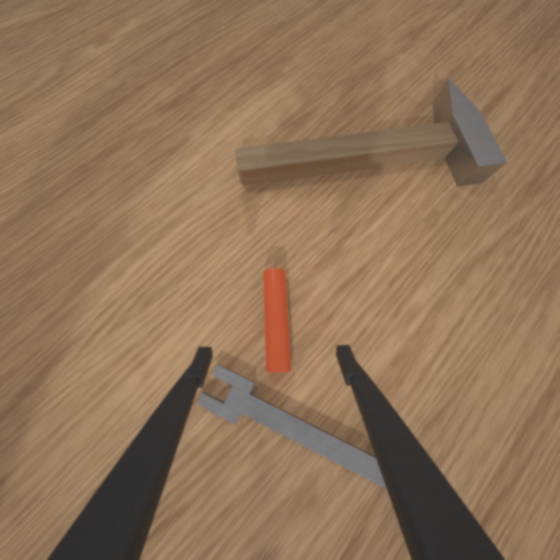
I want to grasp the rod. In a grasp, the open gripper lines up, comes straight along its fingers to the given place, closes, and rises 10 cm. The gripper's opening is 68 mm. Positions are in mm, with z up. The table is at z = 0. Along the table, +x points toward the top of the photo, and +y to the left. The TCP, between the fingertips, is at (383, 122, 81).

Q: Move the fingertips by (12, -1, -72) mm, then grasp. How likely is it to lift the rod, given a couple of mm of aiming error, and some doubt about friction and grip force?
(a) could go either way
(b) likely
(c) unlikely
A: b

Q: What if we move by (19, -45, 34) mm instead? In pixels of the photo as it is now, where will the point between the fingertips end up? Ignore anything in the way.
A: (375, 304)

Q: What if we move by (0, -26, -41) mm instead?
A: (311, 352)

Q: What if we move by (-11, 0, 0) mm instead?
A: (274, 371)
